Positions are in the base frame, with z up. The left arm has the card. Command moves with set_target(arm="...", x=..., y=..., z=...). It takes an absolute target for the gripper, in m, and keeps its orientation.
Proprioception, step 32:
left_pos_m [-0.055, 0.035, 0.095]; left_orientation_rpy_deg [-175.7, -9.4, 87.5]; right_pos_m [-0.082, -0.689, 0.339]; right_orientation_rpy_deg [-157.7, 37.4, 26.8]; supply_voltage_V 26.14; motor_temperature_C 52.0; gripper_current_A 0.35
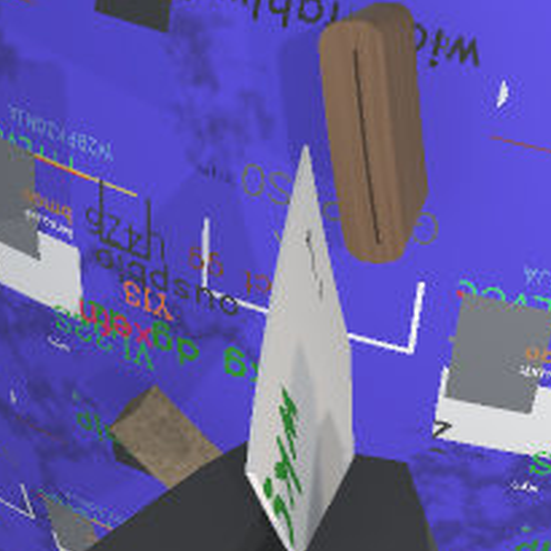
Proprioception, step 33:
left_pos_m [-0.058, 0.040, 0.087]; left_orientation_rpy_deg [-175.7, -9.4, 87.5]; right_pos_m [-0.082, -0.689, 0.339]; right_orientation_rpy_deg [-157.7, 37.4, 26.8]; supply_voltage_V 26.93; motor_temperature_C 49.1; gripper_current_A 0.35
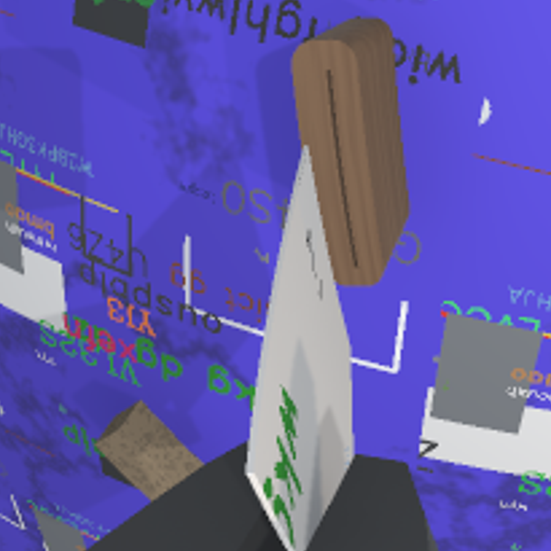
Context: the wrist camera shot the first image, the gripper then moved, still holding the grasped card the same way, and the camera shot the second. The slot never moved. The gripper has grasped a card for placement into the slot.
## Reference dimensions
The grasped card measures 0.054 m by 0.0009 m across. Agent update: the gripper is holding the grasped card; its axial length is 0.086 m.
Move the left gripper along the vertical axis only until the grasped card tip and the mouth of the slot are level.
set_target(arm="left", x=-0.058, y=0.040, z=0.057)
